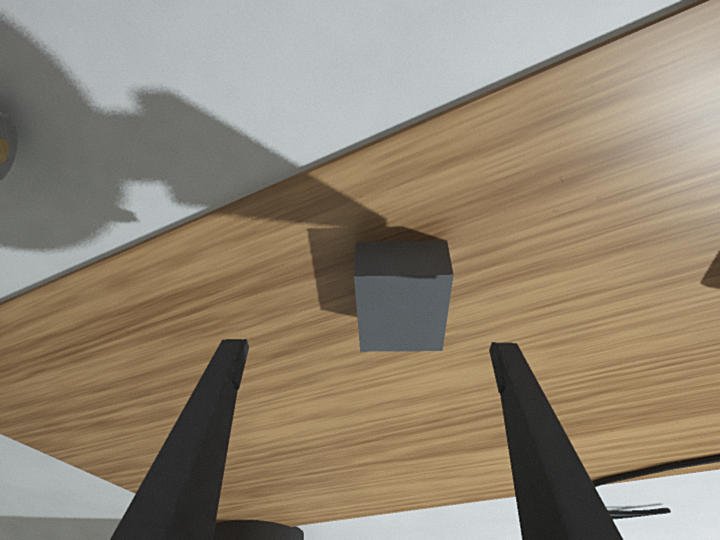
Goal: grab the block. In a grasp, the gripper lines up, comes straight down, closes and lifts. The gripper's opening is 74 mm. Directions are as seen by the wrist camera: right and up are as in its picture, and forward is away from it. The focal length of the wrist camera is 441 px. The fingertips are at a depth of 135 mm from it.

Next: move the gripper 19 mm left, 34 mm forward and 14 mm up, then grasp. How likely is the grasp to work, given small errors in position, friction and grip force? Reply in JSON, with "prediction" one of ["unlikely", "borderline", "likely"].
{"prediction": "unlikely"}

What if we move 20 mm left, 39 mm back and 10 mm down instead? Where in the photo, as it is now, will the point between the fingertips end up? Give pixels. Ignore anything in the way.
[281, 421]

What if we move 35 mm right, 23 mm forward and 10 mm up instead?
[463, 306]

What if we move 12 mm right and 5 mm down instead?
[407, 358]
